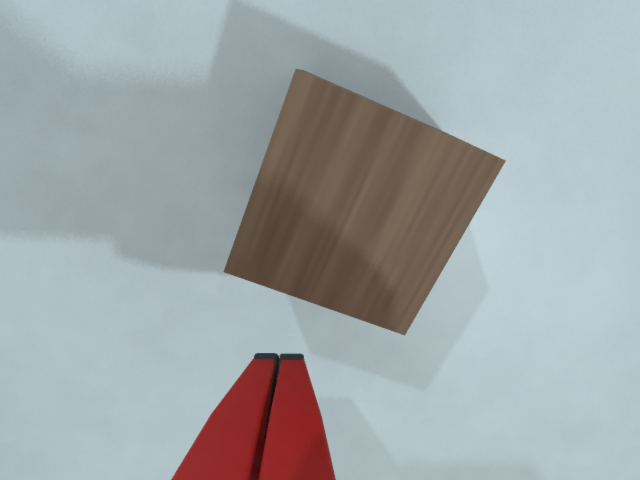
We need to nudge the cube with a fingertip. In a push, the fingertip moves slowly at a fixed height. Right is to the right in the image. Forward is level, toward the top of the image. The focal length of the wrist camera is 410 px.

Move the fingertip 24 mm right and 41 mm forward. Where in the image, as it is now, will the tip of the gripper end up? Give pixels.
[366, 246]

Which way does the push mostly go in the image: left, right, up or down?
up

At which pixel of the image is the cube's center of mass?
[349, 190]

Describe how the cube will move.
It slides, and turns counterclockwise by about 20° (seen from above).

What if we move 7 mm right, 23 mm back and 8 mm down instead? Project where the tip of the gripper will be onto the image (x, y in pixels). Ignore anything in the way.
[306, 411]

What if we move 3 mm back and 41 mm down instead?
[288, 306]

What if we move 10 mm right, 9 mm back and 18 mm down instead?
[312, 356]

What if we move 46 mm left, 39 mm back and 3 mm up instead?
[143, 474]

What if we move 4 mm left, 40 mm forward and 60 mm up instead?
[199, 438]

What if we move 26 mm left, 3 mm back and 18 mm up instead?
[174, 427]

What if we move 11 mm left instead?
[243, 371]
